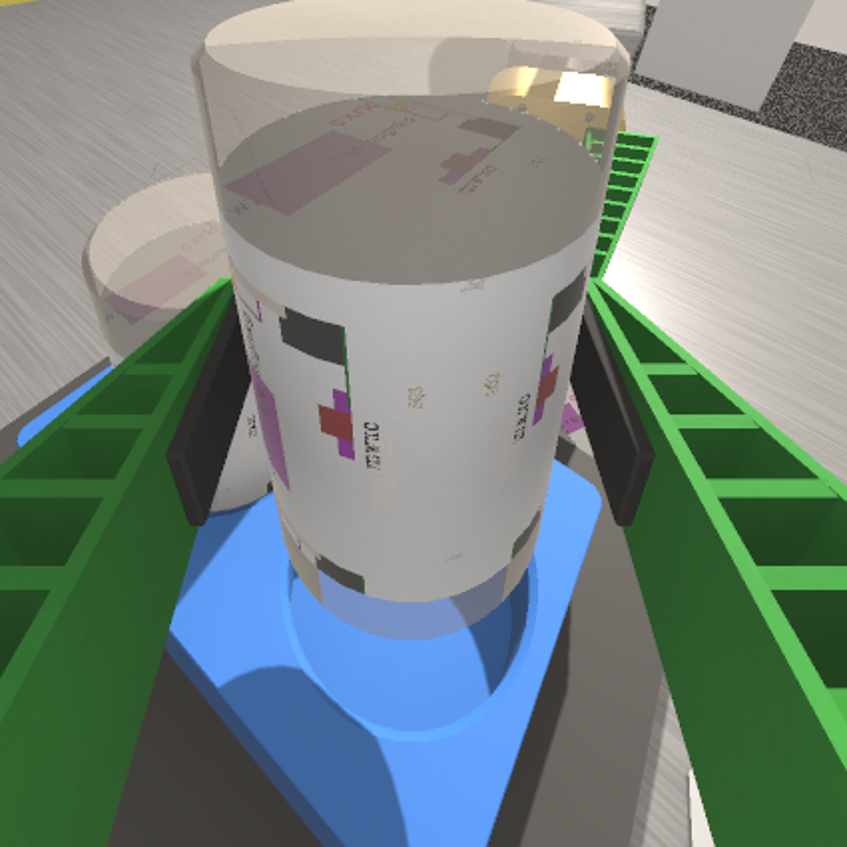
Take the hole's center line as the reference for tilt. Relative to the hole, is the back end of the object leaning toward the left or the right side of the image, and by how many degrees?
Toward the left side, 7 degrees

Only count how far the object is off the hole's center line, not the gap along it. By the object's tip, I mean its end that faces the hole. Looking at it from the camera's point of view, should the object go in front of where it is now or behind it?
behind

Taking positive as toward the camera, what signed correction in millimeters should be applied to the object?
-4.4 mm

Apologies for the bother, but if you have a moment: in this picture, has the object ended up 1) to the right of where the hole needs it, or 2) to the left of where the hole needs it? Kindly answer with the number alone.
2

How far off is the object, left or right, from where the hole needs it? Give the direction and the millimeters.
3.7 mm left

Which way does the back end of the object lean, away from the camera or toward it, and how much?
Away from the camera, 4 degrees.

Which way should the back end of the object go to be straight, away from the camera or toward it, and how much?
Toward the camera, 4 degrees.

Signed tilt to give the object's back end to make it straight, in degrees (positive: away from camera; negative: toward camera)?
-4°
